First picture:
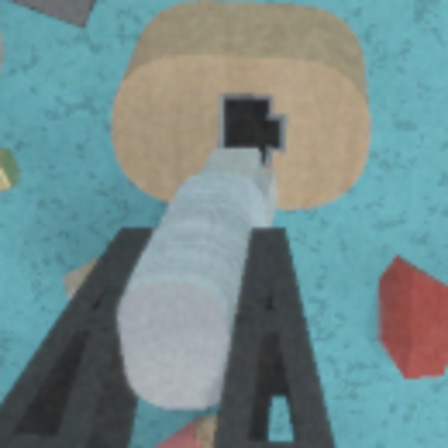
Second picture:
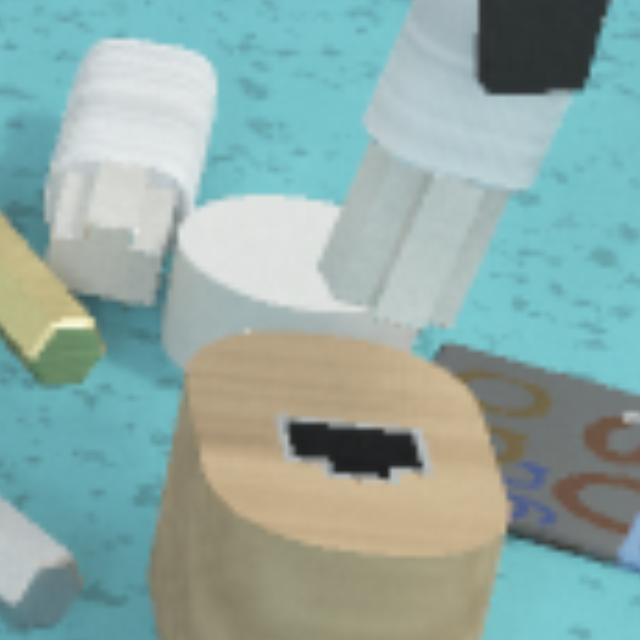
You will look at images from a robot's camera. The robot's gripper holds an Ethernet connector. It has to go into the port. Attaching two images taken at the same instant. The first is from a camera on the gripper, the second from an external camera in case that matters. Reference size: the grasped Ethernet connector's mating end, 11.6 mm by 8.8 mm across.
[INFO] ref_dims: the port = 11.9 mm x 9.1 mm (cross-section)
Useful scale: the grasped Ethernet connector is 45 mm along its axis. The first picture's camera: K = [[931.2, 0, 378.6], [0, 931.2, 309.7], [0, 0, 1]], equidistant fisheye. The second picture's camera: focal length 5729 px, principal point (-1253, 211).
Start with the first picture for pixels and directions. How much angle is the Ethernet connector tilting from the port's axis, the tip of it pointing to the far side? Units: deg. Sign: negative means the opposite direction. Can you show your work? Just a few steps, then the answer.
If it were straight, the Ethernet connector would be seen about 34° from end-on
It's seen about 23° from end-on
Its back end leans 34 - 23 = 11° to the near side, so its tip points to the far side
Answer: 11
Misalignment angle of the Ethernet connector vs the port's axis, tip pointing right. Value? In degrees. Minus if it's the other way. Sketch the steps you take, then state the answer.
Tip at (238, 186)
30 mm back along its center line: (201, 279)
If it were straight, that would be at (223, 325)
The difference has a component of 25.9 px left
At about 8.51 px/mm, that's 25.9 / 8.51 = 3.0 mm
Its back end leans asin(3.0 / 30) = 6° that way, so its tip points right
Answer: 6
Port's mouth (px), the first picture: (245, 131)
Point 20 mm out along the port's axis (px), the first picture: (236, 202)
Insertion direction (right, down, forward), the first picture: [-0.06, -0.65, 0.75]
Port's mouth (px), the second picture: (353, 445)
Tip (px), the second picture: (382, 300)
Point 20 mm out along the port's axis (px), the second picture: (392, 257)
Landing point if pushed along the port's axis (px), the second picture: (352, 445)
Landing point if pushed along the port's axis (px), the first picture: (245, 132)
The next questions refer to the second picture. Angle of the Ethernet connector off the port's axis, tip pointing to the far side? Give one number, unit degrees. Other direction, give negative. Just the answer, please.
-7
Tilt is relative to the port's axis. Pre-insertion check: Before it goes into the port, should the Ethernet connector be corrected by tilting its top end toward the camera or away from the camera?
Its top end should be tilted 7° toward the camera.
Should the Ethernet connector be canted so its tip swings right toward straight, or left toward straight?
Right
